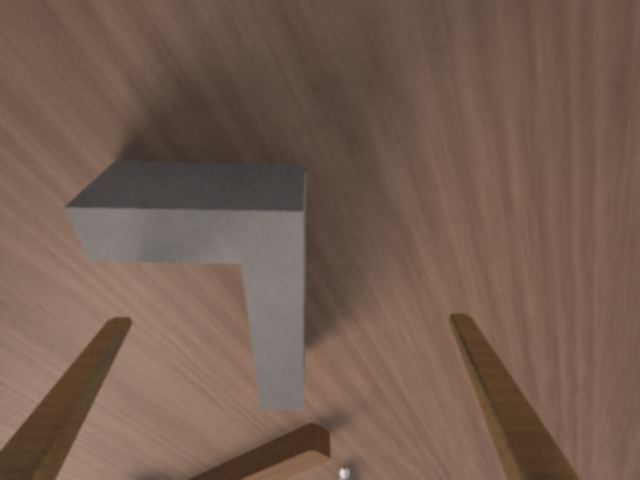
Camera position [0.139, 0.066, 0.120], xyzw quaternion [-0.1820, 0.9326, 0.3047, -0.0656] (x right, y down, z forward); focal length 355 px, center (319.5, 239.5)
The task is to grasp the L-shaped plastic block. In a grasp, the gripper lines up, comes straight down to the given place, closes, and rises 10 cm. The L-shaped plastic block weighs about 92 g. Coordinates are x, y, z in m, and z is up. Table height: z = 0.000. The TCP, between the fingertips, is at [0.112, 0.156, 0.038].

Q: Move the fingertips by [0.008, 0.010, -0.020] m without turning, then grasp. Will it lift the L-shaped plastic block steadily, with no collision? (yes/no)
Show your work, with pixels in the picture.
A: Open fingertips: [128, 292] and [401, 289]
Their height above the table: 0.019 m
Way in: clear.
The fingers overlap it by 0.014 m from their tips.
Width at the pads: 0.020 m
Once gripped, the pads press on it head-on.
Weight: about 92 g
Center of mass: [252, 278], 0.011 m horizontally from the middle of where it's gripped
The pads can hold that.
Answer: yes

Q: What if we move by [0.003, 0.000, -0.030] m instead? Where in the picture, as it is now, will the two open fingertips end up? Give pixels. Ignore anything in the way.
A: [153, 261] and [420, 259]

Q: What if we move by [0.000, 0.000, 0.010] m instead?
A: [118, 344] and [458, 341]

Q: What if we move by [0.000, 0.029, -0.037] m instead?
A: [158, 298] and [389, 296]

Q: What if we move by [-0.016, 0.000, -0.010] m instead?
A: [188, 309] and [477, 306]

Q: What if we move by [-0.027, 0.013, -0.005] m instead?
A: [206, 348] and [484, 345]

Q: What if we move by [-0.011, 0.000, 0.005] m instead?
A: [160, 340] and [482, 337]
